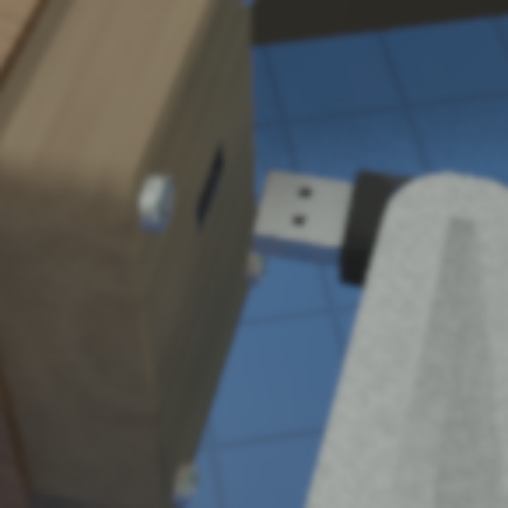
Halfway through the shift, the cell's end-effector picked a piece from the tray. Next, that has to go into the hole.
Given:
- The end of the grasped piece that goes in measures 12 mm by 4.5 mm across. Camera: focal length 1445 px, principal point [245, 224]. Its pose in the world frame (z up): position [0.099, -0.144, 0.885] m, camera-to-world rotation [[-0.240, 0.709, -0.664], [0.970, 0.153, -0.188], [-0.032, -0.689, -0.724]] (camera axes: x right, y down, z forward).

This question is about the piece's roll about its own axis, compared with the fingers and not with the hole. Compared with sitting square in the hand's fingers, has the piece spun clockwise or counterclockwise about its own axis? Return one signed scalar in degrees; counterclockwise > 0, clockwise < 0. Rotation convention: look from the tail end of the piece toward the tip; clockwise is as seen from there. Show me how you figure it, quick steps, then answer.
Across its tip, its midline runs from [251, 243] to [267, 180]
Square in the fingers, that would run from [251, 243] to [267, 180]
So it's rolled about 0°
Answer: 0
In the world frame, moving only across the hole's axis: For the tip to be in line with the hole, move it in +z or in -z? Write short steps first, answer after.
Move down in the image ≈ -2.3 mm, along [0.73, 0.00, -0.69]
Move away from the camera ≈ -2.7 mm, along [-0.69, 0.00, -0.73]
z: -2.3 × -0.69 + -2.7 × -0.73 = 3.6 mm
Answer: +z
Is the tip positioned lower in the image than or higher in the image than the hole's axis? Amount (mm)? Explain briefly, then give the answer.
Tip at [259, 211], hole at [210, 186]
Gap along the axis ≈ 6.8 mm
Pushed straight in, it lands at [211, 203]
Its miss has a component of 16.9 px down in the image
Scale that way ≈ 7.36 px/mm
Offset = 16.9 / 7.36 = 2.3 mm
Answer: Lower, 2.3 mm
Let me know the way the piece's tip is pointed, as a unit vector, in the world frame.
[0.05, -1.00, 0.06]
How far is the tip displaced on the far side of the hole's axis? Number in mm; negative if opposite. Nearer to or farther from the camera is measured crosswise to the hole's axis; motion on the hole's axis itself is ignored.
+2.7
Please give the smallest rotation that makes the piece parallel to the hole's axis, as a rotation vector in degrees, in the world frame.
[4, 0, -3]
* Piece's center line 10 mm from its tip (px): [332, 223]
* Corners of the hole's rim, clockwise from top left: [220, 142], [222, 168], [199, 231], [197, 205]
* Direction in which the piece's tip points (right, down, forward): [-0.98, -0.16, 0.11]
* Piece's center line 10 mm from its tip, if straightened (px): [332, 222]
